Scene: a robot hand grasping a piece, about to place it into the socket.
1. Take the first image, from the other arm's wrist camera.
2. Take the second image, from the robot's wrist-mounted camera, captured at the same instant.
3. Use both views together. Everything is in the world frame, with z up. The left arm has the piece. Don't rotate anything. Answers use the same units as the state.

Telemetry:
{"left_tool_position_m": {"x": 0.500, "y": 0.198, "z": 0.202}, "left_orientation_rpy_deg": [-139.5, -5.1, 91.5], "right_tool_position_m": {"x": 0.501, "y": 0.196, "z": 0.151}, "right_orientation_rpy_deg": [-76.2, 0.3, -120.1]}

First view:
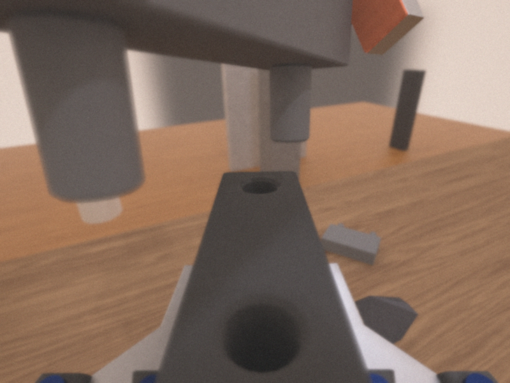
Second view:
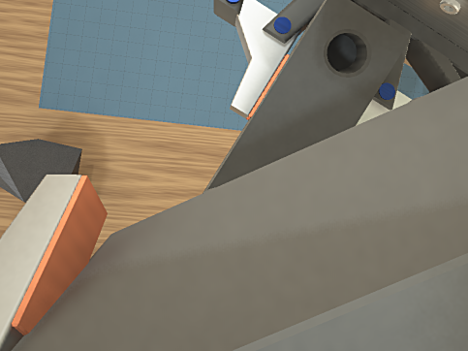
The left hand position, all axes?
{"x": 0.500, "y": 0.198, "z": 0.202}
